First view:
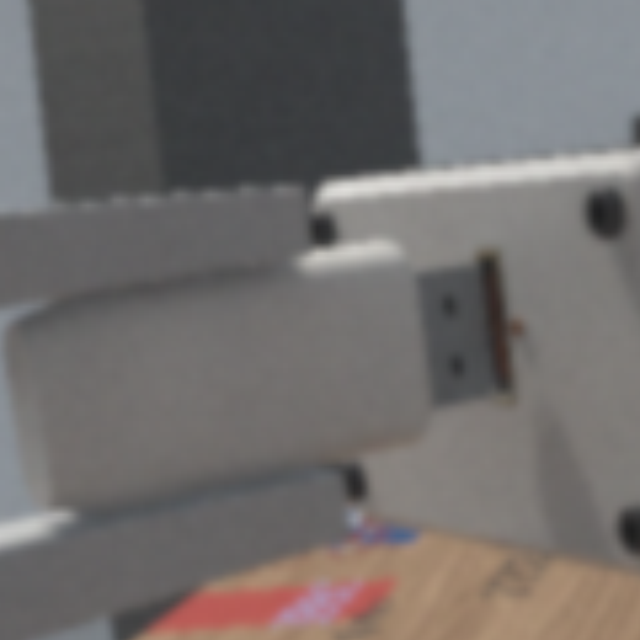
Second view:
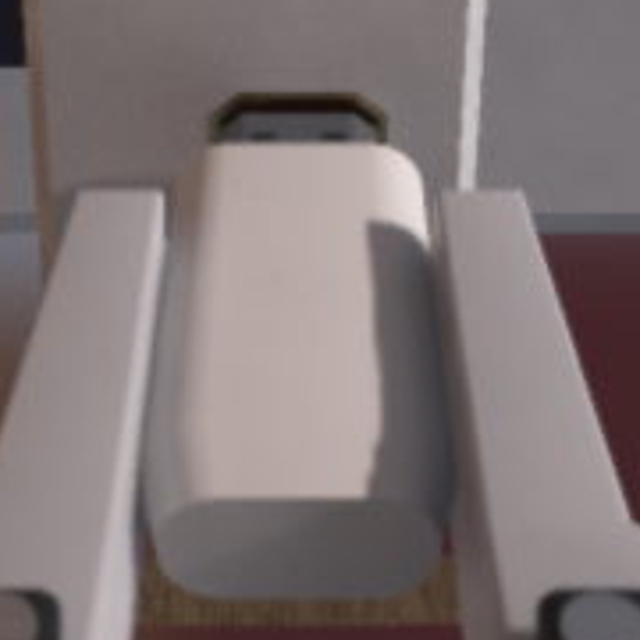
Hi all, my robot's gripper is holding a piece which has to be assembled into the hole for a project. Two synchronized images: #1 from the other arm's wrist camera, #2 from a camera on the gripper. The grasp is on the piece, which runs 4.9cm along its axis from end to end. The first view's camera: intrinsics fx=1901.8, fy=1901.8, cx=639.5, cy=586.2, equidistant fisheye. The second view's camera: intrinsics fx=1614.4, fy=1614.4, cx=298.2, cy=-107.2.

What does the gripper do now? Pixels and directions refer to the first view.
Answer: It's lined up and straight, so push it straight in.
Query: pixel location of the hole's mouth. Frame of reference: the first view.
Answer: (490, 326)
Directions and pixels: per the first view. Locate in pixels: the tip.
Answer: (477, 329)
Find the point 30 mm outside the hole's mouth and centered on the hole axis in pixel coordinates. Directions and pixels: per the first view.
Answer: (230, 372)
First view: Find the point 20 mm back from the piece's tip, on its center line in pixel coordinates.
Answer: (306, 361)
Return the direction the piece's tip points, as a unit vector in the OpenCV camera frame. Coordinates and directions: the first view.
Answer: [0.80, -0.23, 0.56]
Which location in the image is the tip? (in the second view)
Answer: (298, 133)
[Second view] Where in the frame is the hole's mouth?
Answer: (298, 125)
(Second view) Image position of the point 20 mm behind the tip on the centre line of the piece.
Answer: (298, 265)
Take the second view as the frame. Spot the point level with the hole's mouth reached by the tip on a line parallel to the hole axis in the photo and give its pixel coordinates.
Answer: (298, 124)
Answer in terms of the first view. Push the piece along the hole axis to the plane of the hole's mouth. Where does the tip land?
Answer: (490, 327)
